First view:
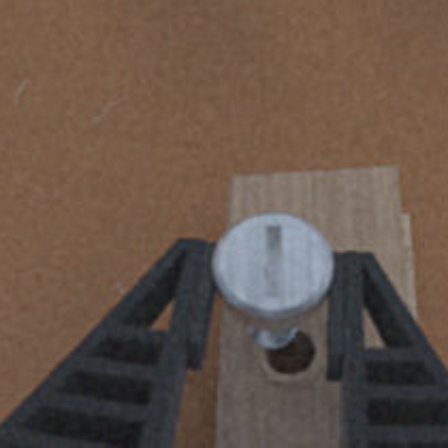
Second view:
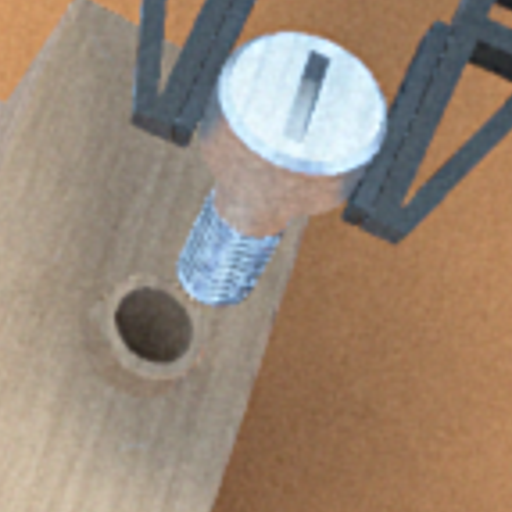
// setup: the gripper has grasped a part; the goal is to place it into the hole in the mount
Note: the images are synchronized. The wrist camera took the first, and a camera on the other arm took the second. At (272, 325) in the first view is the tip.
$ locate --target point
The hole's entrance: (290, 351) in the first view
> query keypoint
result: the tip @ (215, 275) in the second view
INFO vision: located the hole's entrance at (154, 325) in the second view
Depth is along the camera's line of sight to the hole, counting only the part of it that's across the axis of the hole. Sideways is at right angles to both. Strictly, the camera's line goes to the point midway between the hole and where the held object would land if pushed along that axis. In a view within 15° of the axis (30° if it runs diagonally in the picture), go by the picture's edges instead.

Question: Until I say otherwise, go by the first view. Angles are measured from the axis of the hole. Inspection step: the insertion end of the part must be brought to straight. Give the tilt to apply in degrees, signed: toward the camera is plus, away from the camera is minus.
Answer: 5°

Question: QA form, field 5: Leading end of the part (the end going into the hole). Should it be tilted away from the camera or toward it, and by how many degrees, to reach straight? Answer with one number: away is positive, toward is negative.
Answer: -5°

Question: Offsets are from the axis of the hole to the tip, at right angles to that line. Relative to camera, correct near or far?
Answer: Near

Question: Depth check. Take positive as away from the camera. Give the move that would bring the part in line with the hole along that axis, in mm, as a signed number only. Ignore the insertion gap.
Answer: -1

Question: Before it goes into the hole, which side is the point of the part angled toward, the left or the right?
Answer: It's angled toward the left.

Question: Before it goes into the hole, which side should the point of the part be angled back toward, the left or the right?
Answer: It should be angled back toward the right.
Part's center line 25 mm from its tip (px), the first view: (272, 273)
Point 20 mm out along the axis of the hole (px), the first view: (271, 315)
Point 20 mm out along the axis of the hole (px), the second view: (234, 238)
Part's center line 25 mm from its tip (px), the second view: (290, 127)
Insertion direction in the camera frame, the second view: [-0.32, 0.44, 0.84]
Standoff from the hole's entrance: 14 mm
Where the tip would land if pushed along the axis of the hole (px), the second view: (160, 332)
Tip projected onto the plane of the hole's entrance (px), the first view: (284, 349)
